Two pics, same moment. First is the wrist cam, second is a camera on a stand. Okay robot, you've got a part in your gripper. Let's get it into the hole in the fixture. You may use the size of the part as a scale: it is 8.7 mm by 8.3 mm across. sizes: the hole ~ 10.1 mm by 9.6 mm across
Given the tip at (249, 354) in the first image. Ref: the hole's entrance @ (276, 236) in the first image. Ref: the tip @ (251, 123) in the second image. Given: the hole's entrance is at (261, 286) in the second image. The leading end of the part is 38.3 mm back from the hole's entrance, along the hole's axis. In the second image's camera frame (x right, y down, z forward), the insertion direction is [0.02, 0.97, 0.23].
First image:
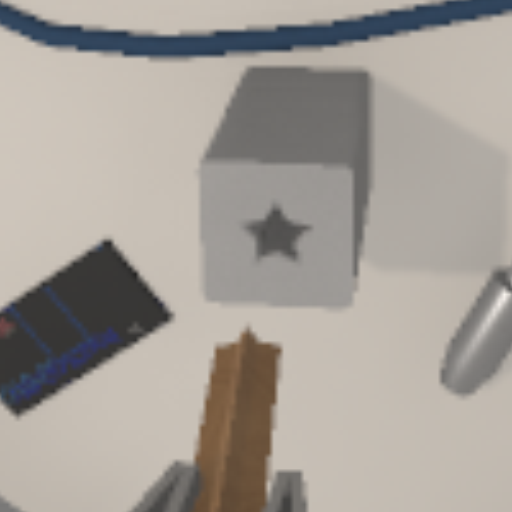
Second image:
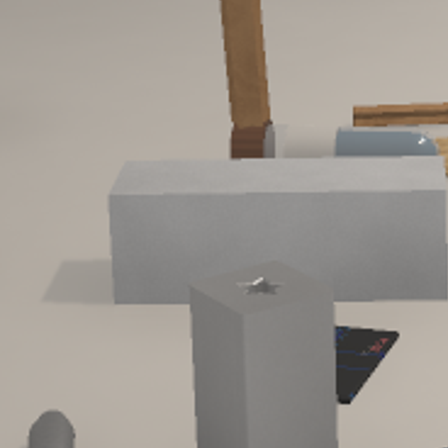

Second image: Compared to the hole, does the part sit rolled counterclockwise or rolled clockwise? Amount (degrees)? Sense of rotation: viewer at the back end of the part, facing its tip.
Counterclockwise, 3°
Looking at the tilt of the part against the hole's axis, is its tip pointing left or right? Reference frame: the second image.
Right
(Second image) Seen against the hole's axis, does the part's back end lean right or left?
Left
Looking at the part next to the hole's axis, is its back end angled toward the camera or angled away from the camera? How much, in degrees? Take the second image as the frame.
Toward, 2°
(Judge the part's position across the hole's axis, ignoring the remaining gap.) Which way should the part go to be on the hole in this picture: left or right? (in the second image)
right
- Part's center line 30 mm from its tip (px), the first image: (231, 479)
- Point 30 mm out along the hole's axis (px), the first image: (250, 324)
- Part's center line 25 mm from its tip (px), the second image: (240, 13)
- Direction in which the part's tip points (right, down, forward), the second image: [0.07, 0.96, 0.26]
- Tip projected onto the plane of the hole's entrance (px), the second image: (257, 287)
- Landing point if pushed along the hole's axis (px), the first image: (282, 237)
